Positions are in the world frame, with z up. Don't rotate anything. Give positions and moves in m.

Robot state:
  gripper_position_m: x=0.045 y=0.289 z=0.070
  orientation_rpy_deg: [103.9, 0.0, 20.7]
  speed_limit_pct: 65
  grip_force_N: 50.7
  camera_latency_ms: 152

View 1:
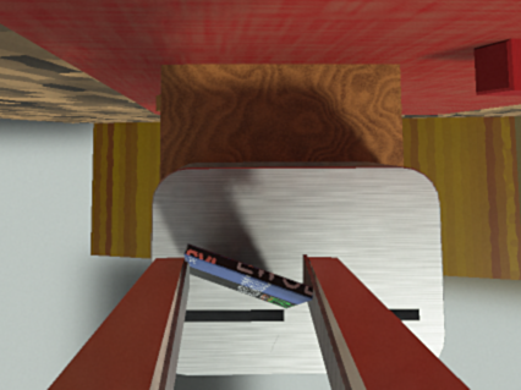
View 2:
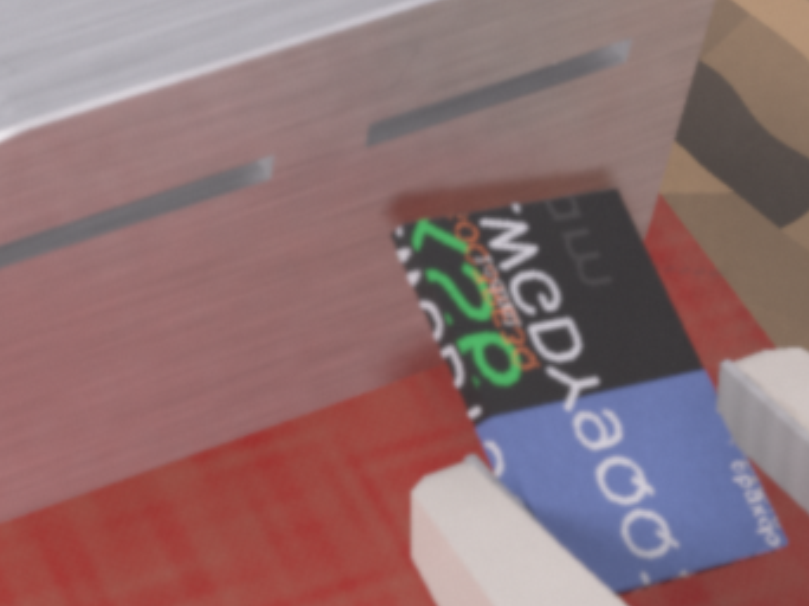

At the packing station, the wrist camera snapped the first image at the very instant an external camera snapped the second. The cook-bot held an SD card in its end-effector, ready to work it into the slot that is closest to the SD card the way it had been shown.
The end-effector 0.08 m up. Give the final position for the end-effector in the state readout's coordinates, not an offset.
x=0.045 y=0.289 z=0.150
